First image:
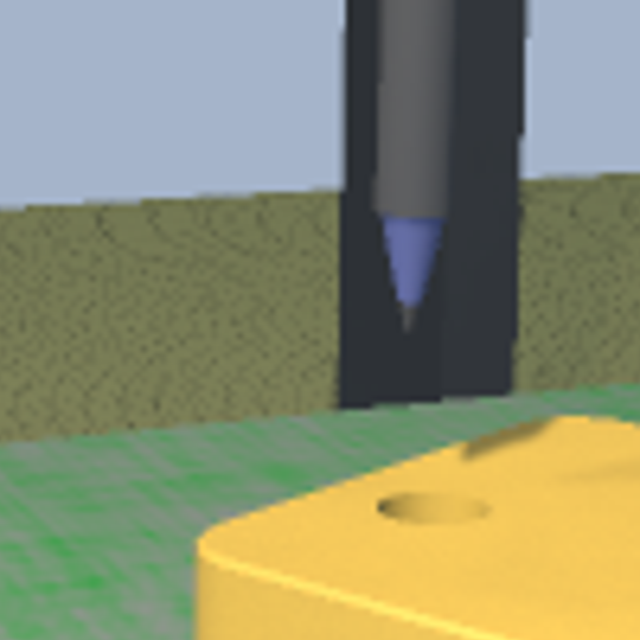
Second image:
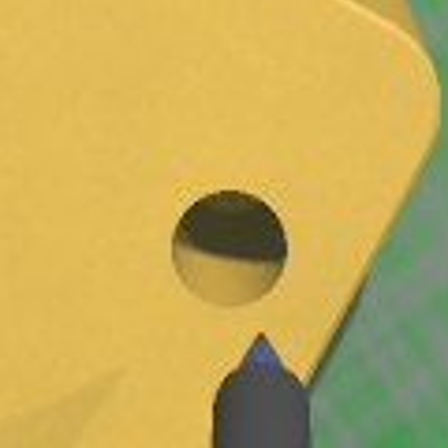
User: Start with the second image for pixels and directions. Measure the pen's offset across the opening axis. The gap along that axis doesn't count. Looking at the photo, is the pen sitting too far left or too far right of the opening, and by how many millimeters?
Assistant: Too far right, 3 mm

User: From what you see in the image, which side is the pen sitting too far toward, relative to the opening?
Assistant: The right

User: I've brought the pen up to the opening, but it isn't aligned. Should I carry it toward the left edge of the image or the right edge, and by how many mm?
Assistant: The left edge, 3 mm
